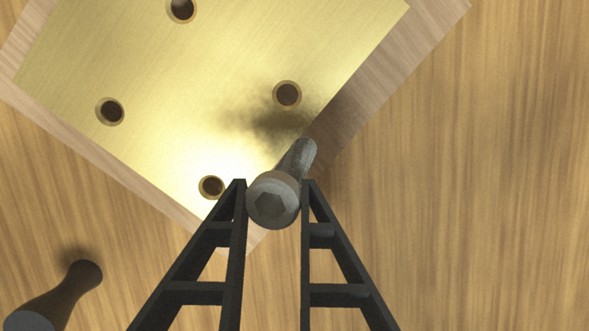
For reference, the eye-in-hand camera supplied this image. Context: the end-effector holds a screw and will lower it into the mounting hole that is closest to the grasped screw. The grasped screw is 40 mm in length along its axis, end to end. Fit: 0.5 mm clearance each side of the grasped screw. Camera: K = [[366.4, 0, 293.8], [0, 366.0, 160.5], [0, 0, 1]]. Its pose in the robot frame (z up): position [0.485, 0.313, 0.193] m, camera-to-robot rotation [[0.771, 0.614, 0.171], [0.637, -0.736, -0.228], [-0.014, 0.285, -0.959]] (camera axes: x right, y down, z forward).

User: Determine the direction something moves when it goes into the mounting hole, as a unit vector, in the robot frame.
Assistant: [0.00, 0.00, -1.00]
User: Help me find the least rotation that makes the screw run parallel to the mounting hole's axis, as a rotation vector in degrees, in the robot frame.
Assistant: [-10, 6, 0]
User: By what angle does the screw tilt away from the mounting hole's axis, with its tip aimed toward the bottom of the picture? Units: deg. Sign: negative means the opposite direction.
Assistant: -4
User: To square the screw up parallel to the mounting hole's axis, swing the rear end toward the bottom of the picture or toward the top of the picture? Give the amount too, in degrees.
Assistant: 4 degrees up
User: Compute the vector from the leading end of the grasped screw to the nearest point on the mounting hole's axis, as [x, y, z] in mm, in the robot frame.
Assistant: [-12.9, 5.1, 0.0]
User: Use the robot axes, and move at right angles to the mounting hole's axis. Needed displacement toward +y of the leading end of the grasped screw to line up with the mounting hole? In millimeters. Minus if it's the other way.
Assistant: +5
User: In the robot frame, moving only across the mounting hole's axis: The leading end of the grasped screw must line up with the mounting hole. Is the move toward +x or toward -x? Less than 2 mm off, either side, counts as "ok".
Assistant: -x
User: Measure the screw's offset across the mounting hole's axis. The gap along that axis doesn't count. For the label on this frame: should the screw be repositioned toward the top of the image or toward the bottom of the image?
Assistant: Top
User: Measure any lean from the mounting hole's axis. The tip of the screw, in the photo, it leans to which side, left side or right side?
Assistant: right
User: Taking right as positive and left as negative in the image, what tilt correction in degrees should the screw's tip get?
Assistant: -11°
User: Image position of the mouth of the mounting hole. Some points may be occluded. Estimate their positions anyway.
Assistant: [287, 95]
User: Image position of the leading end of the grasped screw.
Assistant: [304, 148]
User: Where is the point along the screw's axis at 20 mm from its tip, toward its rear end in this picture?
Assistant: [290, 171]
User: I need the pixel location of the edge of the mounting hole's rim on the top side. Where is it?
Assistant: [287, 83]
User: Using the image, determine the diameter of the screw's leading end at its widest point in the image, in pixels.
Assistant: 25
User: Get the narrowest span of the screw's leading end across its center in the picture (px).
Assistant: 23
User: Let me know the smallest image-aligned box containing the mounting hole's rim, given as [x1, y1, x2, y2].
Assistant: [275, 83, 298, 106]
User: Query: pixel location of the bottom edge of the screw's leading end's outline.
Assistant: [304, 159]
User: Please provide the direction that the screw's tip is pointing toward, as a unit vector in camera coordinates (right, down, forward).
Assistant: [0.21, -0.34, 0.92]
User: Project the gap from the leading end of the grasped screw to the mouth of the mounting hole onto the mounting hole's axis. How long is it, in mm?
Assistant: Unclear when looking along the axis: about 30 to 46 mm. A side view would settle it.
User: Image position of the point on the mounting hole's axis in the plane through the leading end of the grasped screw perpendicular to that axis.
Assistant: [283, 109]
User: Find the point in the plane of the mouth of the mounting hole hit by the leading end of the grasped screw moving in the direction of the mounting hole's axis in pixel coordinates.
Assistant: [303, 125]
